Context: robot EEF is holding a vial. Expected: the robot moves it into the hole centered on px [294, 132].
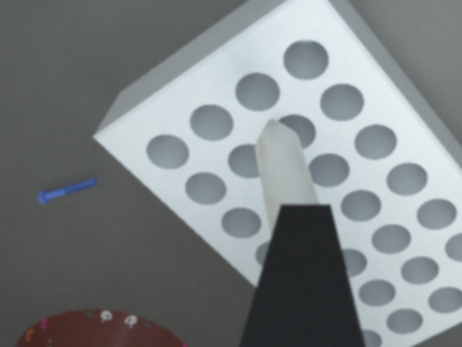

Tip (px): [271, 123]
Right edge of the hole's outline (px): [316, 134]
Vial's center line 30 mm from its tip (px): [288, 189]
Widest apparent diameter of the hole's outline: 44 px
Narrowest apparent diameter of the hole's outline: 36 px
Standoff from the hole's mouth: 8 mm
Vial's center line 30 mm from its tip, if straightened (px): [264, 192]
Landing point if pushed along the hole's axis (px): [273, 107]
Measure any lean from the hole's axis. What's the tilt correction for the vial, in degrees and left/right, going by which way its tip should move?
12° right
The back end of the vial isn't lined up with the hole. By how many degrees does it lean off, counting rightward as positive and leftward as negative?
+12°
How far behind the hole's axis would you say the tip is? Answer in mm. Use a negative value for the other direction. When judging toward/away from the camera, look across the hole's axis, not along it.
-9
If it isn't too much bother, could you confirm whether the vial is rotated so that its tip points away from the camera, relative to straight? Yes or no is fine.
Yes
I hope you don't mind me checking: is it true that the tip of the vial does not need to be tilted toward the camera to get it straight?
No
